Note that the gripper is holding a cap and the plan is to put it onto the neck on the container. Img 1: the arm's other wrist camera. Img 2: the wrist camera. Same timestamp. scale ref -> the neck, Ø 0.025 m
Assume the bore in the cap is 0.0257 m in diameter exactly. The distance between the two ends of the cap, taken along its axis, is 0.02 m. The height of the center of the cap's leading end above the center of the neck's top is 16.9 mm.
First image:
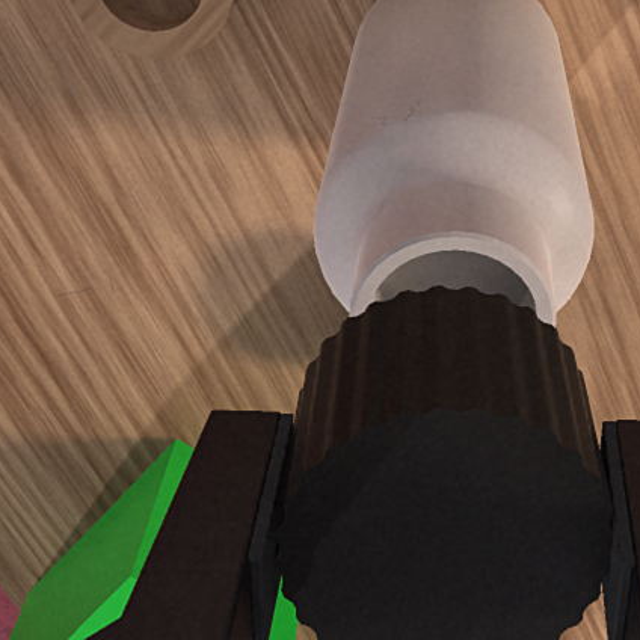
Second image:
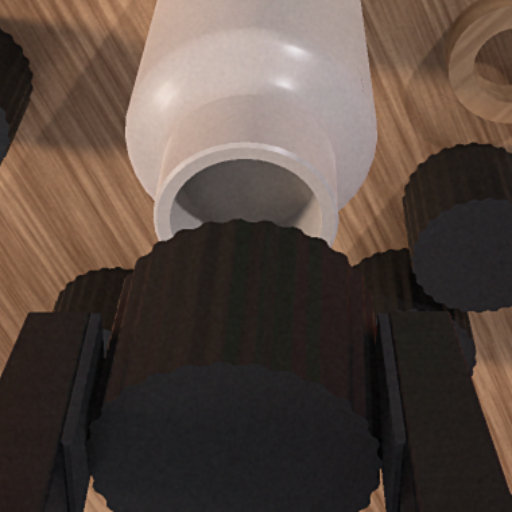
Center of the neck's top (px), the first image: (453, 322)
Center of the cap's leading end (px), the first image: (443, 411)
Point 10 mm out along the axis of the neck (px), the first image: (452, 376)
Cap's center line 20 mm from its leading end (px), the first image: (447, 549)
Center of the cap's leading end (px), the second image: (247, 316)
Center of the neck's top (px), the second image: (246, 222)
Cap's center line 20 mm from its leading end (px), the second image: (233, 464)
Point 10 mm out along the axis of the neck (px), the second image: (242, 272)
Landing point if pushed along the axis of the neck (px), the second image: (252, 226)
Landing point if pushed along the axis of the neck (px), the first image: (446, 317)
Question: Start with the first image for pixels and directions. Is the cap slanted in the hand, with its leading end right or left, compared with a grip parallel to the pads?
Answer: Left
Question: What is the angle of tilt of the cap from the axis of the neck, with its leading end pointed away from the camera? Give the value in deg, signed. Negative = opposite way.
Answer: 3
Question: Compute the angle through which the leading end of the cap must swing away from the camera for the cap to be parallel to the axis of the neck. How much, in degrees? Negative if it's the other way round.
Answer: -3
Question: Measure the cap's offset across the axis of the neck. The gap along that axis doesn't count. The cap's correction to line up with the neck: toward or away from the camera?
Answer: Away
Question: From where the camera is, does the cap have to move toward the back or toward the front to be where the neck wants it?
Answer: back
